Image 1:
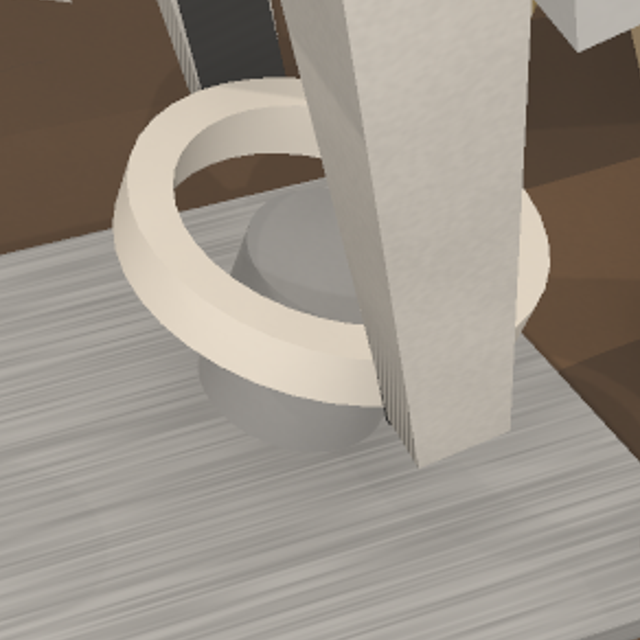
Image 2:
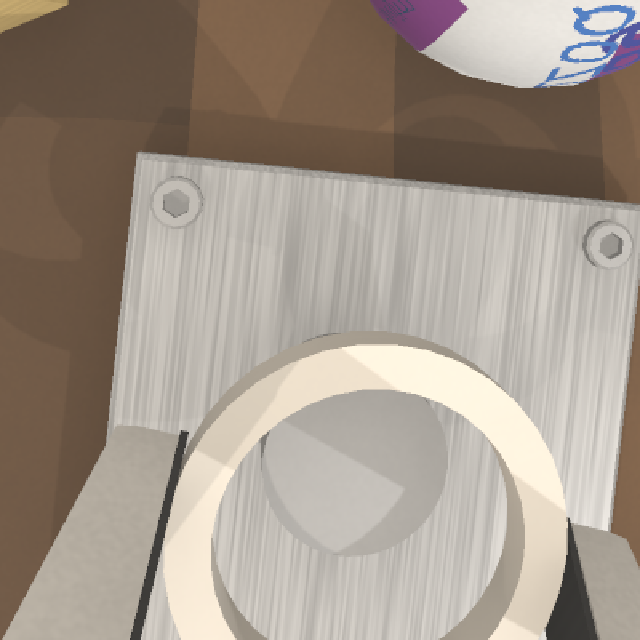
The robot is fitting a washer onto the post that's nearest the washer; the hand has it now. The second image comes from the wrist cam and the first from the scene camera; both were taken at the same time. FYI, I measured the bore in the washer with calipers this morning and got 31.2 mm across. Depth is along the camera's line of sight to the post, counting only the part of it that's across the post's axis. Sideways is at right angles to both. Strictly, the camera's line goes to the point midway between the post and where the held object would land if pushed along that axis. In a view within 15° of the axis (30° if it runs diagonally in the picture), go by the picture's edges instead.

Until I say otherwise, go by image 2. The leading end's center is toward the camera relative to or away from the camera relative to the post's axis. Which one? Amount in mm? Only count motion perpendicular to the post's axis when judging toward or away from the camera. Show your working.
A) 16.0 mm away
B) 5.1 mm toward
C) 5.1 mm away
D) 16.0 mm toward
Image 2: leading end at (363, 520), post at (356, 463)
Image 1: leading end at (315, 257), post at (346, 254)
Let g be the gap along the axis, d the offset away from image 2's camera, and s the offset to the right in image 2
s ≈ -1.1 mm
In image 2 it looks 5.5 mm out along the axis: 0.36 g + 0.93 d + 0.01 s = 5.5
In image 1 it looks -1.2 mm out along the axis: 0.78 g - 0.6 d - 0.19 s = -1.2
Solving: g = 2.1 mm, d = 5.1 mm
Final answer: C
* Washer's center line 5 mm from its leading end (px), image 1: (331, 219)
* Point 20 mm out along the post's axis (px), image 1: (415, 97)
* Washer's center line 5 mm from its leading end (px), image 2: (369, 541)
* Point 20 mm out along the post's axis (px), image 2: (383, 546)
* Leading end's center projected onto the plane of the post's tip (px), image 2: (360, 512)
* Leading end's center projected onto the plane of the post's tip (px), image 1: (309, 272)
